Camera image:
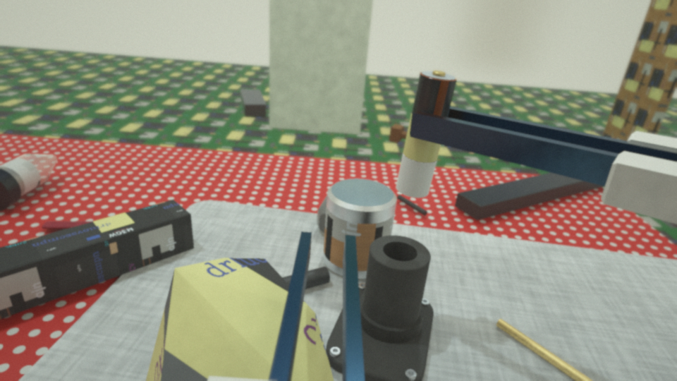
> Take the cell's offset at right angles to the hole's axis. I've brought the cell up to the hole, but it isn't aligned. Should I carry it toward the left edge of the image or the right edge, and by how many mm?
The left edge, 0.9 mm
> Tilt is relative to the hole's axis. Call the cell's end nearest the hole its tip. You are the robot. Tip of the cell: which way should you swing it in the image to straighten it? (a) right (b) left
a
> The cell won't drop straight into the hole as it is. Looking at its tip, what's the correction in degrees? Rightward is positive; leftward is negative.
+3°
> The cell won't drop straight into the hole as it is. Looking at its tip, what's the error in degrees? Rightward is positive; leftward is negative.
-3°
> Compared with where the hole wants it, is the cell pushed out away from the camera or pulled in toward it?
Pushed out
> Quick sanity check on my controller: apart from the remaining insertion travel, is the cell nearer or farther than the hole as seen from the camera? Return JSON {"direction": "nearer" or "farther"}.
{"direction": "farther"}
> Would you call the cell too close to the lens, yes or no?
No
